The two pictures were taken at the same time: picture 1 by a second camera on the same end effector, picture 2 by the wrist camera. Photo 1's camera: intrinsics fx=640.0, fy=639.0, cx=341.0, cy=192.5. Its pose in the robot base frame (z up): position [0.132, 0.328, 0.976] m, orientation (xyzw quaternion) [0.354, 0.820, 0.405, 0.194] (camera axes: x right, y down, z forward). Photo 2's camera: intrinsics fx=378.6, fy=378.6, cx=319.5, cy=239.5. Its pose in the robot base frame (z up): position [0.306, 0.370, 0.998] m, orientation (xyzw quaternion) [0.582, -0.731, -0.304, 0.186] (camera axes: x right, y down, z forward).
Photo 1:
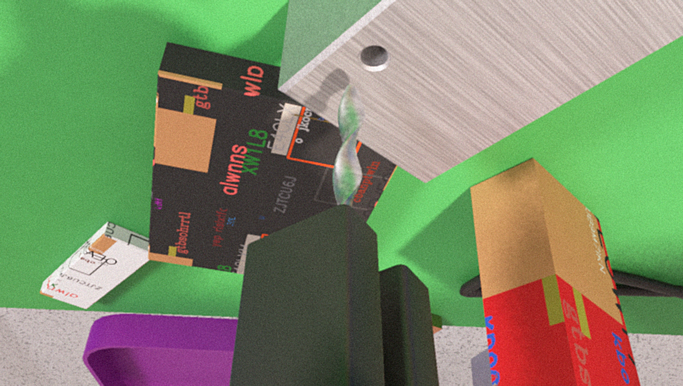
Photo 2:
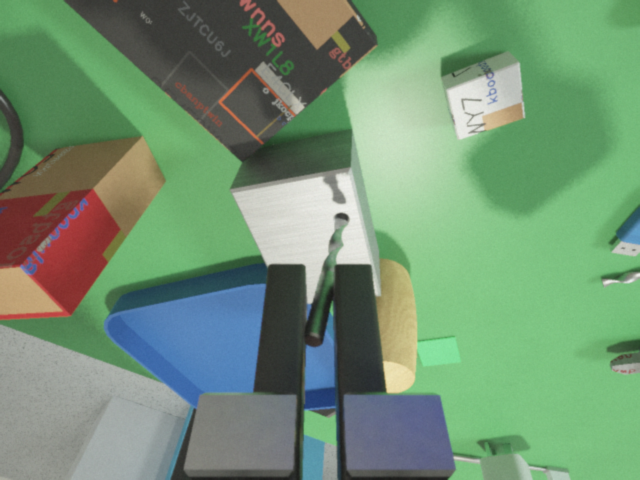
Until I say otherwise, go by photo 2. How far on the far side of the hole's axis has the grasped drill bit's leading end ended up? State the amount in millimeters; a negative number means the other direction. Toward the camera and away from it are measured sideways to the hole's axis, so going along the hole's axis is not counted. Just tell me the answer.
-5.3

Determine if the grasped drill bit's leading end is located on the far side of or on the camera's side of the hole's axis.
camera's side

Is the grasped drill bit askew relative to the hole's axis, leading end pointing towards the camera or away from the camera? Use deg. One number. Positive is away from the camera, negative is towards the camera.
6.1

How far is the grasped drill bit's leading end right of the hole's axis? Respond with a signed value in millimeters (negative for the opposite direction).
0.2
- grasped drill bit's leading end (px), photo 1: (353, 92)
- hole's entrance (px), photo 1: (374, 58)
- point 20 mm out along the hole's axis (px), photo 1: (374, 122)
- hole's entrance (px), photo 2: (341, 219)
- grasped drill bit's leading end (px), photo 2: (341, 222)
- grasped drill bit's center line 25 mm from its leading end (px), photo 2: (333, 257)
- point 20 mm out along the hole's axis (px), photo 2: (339, 249)
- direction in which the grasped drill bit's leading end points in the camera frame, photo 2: [0.18, -0.57, 0.80]
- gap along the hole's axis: 8.7 mm
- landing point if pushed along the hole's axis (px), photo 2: (342, 209)
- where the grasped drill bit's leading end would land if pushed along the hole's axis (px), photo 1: (354, 66)
